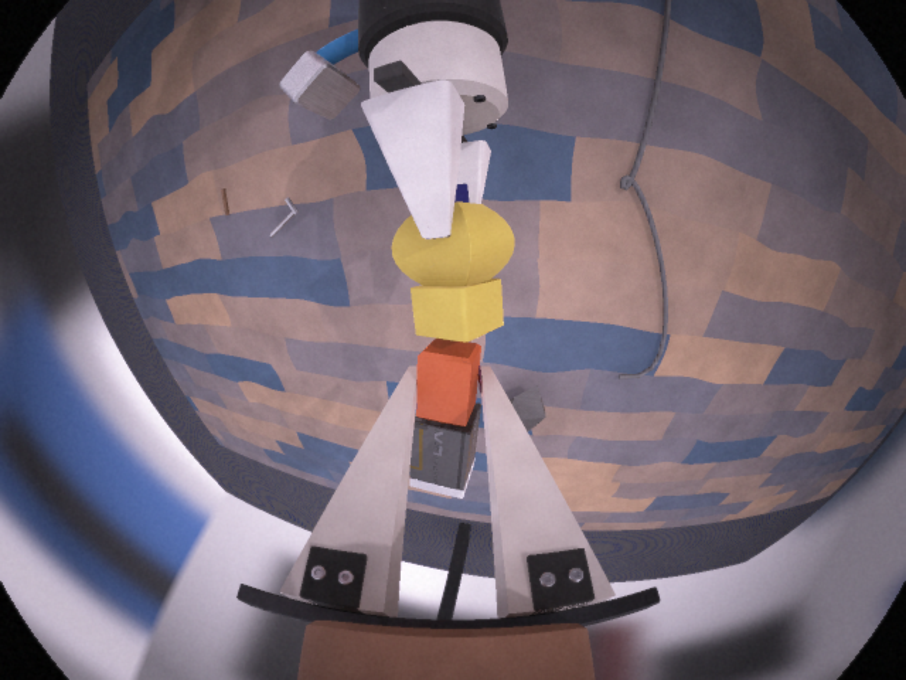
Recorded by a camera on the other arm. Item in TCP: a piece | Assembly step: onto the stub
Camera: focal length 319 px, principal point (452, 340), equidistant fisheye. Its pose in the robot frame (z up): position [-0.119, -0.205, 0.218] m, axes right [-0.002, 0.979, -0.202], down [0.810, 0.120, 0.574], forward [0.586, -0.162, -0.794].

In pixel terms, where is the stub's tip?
(451, 347)

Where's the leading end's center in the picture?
(460, 329)

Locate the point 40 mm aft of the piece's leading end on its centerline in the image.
(452, 243)

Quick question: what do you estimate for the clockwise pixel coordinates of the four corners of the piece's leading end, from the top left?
(413, 335), (455, 319), (505, 324), (467, 343)

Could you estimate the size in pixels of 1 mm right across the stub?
2.1

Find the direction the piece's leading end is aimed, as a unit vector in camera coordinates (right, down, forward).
[0.09, 0.96, 0.28]

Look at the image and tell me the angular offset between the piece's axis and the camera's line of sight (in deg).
75 deg

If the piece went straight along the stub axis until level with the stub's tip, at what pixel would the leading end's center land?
(459, 348)

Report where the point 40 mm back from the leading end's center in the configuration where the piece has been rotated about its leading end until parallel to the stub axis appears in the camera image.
(466, 243)

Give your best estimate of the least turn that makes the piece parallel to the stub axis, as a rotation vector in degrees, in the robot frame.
[3, 1, -9]

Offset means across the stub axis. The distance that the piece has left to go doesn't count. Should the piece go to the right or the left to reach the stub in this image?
The left

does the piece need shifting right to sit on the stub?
no

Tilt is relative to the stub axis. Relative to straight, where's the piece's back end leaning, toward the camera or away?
It's leaning away from the camera.

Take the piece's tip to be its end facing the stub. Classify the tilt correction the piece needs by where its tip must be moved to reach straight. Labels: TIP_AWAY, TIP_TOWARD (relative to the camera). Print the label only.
TIP_AWAY

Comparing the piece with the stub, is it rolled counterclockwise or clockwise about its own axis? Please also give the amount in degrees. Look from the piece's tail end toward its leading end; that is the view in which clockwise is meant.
Clockwise, 24 deg

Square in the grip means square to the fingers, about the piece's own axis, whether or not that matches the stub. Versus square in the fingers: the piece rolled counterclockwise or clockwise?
Clockwise

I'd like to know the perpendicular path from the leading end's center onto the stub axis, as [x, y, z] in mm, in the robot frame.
[0.1, -3.7, -0.3]

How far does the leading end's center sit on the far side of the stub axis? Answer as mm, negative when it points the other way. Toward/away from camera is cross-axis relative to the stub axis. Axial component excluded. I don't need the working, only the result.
-1.0

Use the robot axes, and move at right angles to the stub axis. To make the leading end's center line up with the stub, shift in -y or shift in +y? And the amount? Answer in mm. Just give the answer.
-y, 3.7 mm

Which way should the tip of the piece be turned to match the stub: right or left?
Left

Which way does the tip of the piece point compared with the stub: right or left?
Right

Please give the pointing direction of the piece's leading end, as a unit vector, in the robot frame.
[0.94, 0.16, 0.31]
